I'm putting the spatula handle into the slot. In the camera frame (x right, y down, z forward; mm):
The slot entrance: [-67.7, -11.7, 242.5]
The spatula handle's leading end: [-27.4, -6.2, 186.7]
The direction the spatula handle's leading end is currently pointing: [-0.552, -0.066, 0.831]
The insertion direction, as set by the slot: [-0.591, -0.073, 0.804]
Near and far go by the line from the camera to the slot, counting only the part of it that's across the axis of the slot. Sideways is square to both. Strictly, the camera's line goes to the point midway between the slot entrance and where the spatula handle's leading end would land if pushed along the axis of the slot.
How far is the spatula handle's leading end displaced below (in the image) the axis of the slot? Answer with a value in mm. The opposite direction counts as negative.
0.5
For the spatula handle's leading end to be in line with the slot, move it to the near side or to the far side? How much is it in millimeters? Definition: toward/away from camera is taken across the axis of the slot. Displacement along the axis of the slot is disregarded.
0.5 mm to the far side
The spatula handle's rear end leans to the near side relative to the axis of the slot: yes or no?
Yes
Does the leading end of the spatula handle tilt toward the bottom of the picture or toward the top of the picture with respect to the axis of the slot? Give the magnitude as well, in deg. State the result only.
0 deg
